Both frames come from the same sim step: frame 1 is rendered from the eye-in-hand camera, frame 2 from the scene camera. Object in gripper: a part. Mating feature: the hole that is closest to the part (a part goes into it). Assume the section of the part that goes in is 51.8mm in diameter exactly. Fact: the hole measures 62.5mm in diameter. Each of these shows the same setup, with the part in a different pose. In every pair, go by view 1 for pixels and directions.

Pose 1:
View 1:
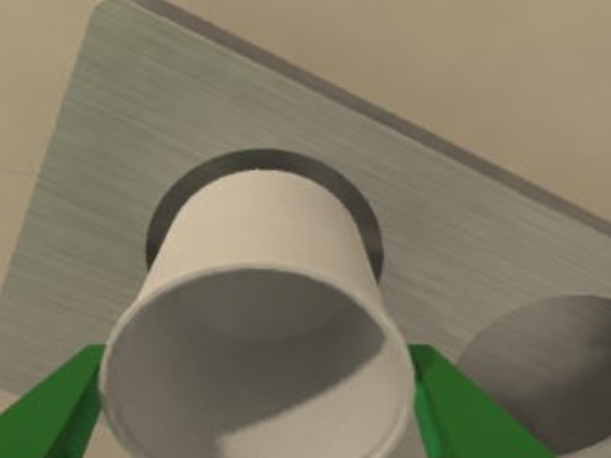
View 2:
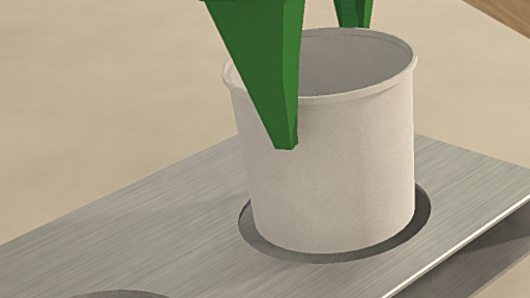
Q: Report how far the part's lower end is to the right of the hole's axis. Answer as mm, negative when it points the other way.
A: 0
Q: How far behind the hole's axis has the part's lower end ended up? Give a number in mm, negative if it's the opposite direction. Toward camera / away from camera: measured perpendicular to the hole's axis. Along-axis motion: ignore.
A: 0
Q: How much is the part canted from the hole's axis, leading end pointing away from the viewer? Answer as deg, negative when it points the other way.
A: 0.0
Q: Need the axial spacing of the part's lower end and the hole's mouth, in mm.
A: 0 mm

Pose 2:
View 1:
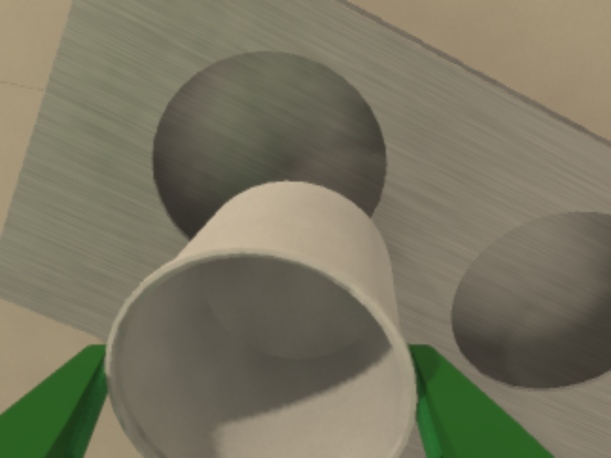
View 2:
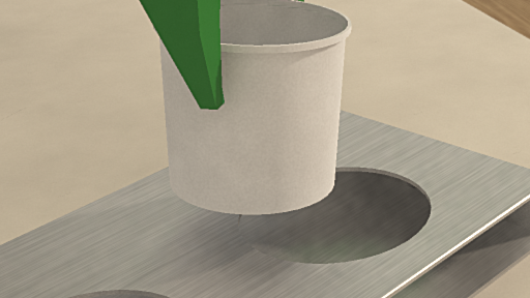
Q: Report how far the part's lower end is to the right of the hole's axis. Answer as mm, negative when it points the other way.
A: 9
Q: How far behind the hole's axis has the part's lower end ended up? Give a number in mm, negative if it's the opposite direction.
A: 23
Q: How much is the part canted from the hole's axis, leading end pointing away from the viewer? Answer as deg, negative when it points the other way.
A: 4.9
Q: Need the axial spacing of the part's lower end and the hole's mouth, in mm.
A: 13 mm

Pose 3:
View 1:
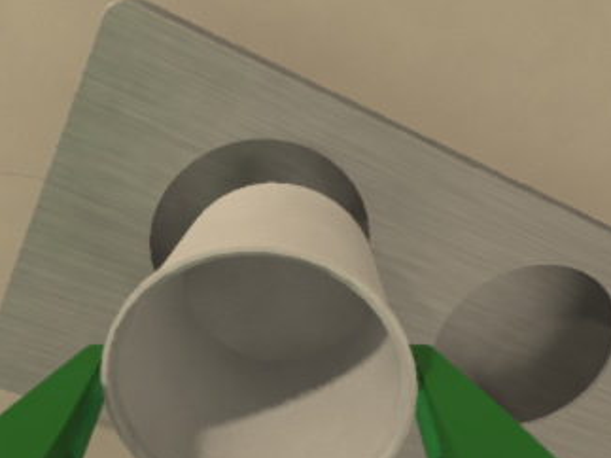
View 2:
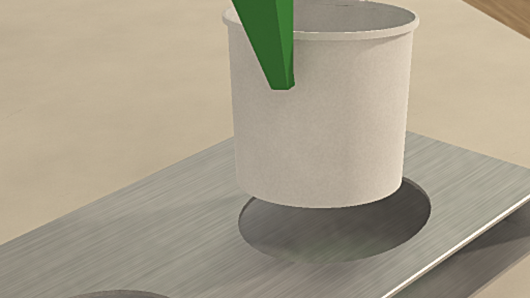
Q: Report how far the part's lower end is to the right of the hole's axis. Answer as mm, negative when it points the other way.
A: 2
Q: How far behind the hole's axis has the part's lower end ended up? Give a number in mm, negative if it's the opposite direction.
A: 3
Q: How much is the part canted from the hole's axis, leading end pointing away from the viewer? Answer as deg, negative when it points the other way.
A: 4.6
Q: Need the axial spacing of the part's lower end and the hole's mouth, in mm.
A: 13 mm
